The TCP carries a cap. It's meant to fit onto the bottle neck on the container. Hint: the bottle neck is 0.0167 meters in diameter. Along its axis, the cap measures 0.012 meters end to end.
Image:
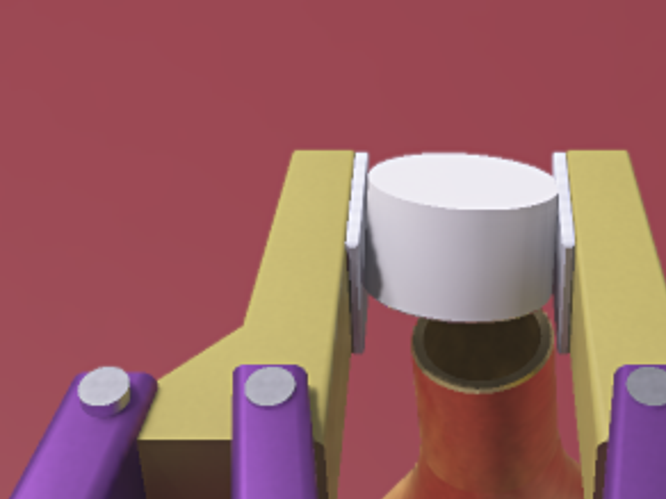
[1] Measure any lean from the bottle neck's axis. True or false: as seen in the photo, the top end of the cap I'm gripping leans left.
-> False
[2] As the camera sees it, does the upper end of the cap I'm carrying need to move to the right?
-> No
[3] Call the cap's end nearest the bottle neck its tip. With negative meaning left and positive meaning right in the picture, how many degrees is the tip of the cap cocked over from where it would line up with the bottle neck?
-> -8°
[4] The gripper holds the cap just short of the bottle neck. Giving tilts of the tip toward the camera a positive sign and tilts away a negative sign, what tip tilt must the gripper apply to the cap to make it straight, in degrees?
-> -22°
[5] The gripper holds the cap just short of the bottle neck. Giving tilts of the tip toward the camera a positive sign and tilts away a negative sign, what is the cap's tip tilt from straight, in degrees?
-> +22°
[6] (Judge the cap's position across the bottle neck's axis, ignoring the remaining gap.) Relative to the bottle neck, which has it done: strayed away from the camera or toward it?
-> away
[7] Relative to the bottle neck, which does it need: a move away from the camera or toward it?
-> toward
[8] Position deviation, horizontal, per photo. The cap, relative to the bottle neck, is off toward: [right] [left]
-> Left
